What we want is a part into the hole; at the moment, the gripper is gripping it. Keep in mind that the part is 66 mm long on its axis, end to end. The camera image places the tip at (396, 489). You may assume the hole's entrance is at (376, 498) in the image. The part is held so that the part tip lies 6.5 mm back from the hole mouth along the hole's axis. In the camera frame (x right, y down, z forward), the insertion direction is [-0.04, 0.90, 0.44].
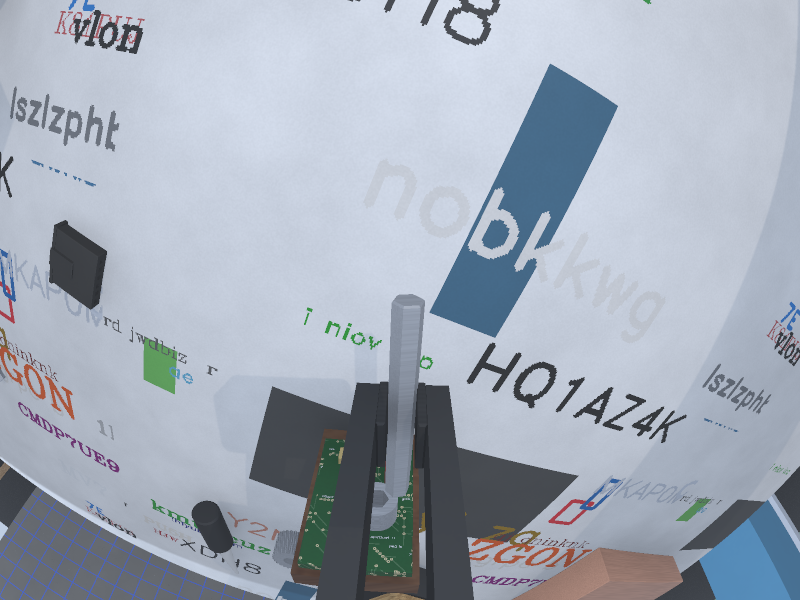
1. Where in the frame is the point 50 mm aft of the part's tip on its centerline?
(405, 359)
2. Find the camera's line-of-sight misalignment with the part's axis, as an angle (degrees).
36 deg
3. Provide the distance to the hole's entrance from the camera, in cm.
13.3 cm
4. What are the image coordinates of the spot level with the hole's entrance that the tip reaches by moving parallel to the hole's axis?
(396, 501)
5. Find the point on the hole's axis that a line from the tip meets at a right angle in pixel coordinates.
(376, 486)
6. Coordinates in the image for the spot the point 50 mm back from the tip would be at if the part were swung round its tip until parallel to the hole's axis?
(405, 359)
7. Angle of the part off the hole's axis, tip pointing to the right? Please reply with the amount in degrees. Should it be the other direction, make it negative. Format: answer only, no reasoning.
0
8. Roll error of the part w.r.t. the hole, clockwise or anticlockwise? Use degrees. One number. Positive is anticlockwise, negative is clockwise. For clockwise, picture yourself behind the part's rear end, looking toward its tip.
14
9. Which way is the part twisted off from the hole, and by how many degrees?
Counterclockwise, 14°
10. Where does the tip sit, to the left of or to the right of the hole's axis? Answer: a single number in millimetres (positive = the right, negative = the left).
6.4
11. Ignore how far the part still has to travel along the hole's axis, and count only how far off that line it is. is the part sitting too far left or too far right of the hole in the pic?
too far right
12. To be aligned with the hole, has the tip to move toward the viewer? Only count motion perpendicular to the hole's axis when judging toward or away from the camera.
No
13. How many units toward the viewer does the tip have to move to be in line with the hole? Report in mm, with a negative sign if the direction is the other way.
-0.8
